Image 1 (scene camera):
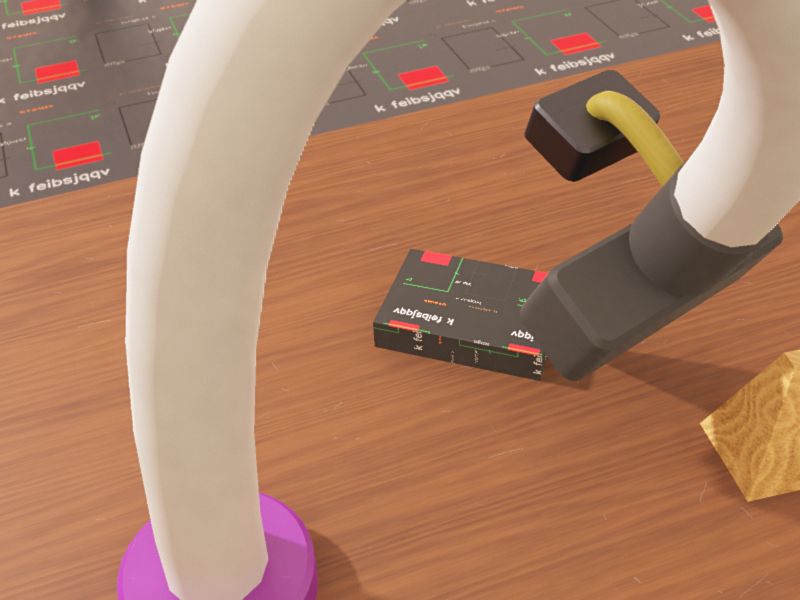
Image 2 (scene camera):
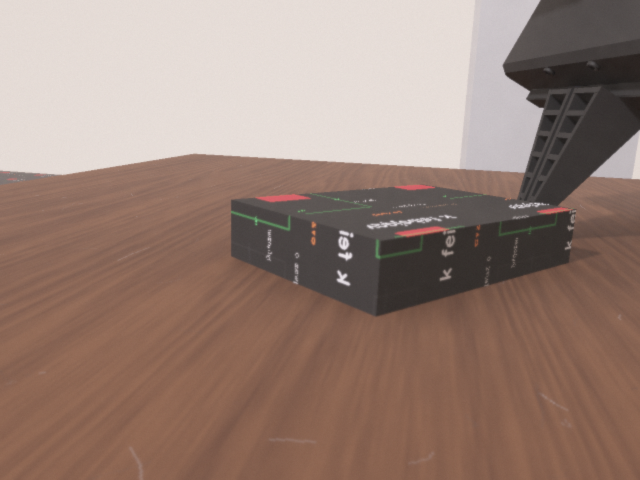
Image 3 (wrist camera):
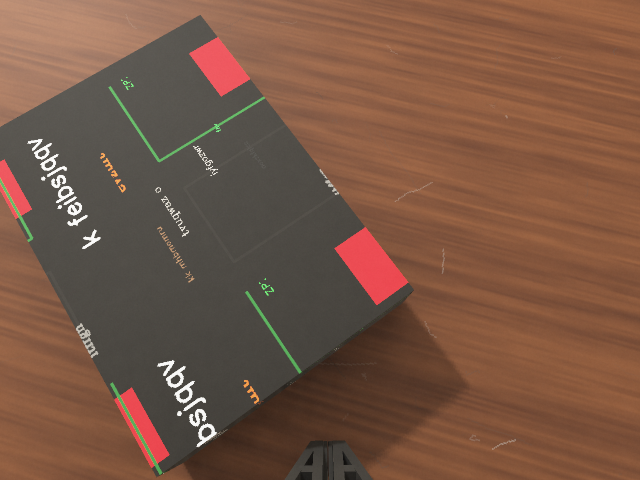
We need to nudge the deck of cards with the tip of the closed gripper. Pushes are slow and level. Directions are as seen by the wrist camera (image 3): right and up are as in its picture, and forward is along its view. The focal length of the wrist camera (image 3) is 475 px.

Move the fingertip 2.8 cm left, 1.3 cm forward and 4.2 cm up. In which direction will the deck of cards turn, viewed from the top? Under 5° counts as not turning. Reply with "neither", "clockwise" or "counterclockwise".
neither

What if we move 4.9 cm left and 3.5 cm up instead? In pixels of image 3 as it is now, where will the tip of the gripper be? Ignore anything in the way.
(129, 306)

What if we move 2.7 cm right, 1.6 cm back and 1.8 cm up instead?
(455, 398)

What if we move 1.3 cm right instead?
(379, 448)
